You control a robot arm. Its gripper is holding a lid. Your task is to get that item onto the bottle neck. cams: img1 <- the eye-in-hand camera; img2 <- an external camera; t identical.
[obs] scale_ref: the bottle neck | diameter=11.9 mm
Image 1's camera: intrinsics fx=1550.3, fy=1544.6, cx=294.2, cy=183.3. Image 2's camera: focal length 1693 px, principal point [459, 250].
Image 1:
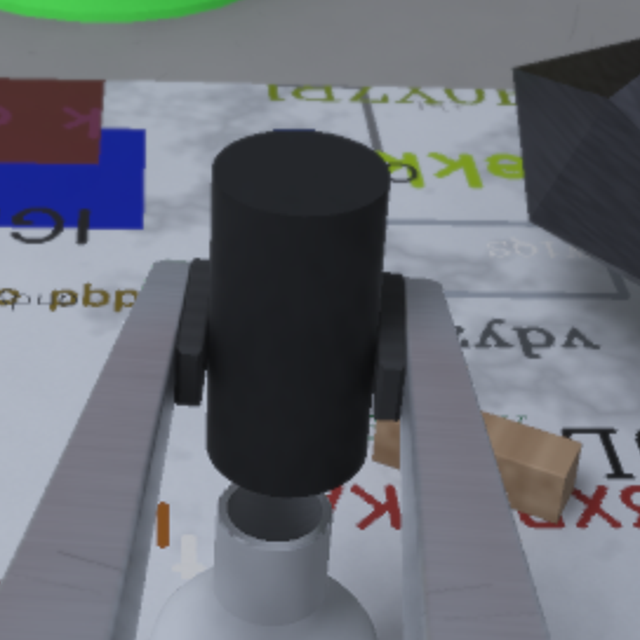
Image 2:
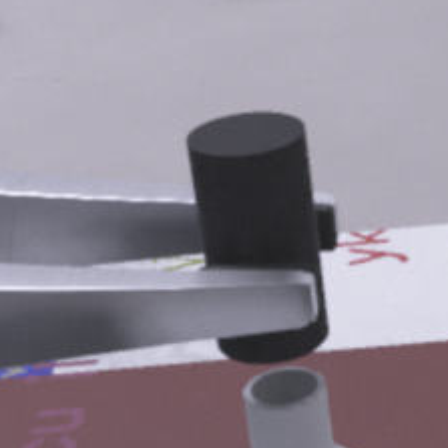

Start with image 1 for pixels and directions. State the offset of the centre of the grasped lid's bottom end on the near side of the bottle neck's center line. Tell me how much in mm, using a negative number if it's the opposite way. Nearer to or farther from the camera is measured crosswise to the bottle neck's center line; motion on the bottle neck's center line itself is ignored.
+0.4
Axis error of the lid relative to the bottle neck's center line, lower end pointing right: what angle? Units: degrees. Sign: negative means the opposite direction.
+1
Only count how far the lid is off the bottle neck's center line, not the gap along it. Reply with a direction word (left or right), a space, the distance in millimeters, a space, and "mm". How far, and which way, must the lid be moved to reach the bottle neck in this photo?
left 0.7 mm
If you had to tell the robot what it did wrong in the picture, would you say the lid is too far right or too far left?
I'd say it's too far right.
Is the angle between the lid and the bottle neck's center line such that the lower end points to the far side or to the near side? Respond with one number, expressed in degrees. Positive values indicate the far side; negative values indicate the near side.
0
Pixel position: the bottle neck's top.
[274, 508]
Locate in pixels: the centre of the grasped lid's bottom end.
[286, 446]
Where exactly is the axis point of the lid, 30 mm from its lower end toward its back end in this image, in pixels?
[300, 182]
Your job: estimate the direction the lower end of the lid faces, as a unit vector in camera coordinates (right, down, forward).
[-0.04, 0.87, 0.49]
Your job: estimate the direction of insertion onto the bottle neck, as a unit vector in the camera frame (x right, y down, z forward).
[-0.06, 0.87, 0.49]
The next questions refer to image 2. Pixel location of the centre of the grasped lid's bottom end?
[273, 338]
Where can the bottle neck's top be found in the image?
[284, 386]
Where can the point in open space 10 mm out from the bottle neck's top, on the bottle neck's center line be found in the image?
[275, 326]
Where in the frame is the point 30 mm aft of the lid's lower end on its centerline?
[246, 141]
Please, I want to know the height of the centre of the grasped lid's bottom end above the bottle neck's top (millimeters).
8.5 mm
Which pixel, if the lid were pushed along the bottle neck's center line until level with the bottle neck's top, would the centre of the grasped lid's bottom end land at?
[280, 389]
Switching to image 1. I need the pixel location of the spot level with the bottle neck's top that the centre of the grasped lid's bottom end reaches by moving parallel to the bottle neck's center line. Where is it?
[281, 512]
